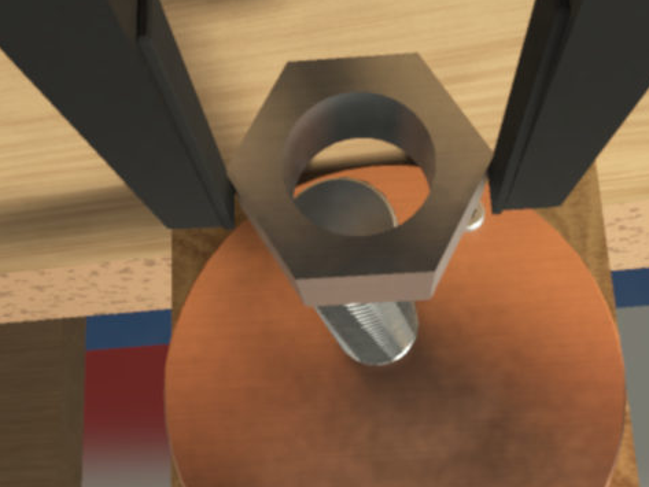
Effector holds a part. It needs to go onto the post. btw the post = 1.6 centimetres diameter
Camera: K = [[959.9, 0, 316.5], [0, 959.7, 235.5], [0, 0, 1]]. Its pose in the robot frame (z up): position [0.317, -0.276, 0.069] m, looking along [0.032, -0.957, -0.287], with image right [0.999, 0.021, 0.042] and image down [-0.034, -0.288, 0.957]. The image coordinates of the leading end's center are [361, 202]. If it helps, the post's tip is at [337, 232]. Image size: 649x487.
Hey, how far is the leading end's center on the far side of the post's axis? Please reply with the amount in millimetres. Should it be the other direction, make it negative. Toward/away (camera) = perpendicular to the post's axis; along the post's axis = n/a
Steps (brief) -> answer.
Leading end at [361, 202], post at [337, 232]
Gap along the axis ≈ 4.4 mm
Pushed straight on, it lands at [364, 212]
Its miss has a component of 9.7 px further from the camera
Scale that way ≈ 7.47 px/mm
Offset = 9.7 / 7.47 = 1.3 mm
Final answer: 1.3
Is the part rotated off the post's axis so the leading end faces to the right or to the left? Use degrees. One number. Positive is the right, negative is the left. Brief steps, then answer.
Leading end at [361, 202]
10 mm back along its center line: [359, 173]
If it were straight, that would be at [353, 174]
The difference has a component of 5.9 px to the right
At about 8.85 px/mm, that's 5.9 / 8.85 = 0.7 mm
Its tail end leans asin(0.7 / 10) = 4° that way, so its leading end points to the left
Final answer: -4
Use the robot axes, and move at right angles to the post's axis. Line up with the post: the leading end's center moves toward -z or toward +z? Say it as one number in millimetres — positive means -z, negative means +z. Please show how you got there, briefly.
Move to the right ≈ -4.1 mm, along [0.95, 0.15, -0.27]
Move further from the camera ≈ -1.3 mm, along [-0.27, -0.04, -0.96]
z: -4.1 × -0.27 + -1.3 × -0.96 = 2.4 mm
Final answer: -2.4
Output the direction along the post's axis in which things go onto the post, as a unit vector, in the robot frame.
[0.16, -0.99, 0.00]
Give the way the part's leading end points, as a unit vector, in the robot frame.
[0.09, -1.00, 0.00]
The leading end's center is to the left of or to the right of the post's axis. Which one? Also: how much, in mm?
Right, 4.1 mm
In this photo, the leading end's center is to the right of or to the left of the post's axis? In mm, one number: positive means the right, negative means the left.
4.1
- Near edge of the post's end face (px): [355, 284]
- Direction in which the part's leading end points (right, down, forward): [0.07, 0.29, 0.96]
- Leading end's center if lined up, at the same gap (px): [333, 222]
